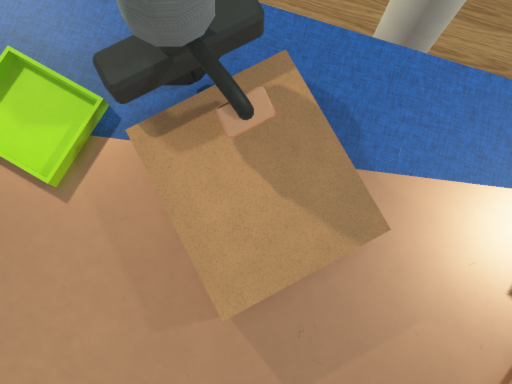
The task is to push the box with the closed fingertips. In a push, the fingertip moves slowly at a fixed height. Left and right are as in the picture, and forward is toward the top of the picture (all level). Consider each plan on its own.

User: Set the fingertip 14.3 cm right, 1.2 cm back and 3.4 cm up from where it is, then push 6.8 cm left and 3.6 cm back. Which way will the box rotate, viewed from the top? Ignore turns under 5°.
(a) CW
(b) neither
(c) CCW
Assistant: c

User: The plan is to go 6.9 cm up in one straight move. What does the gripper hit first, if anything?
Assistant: Nothing
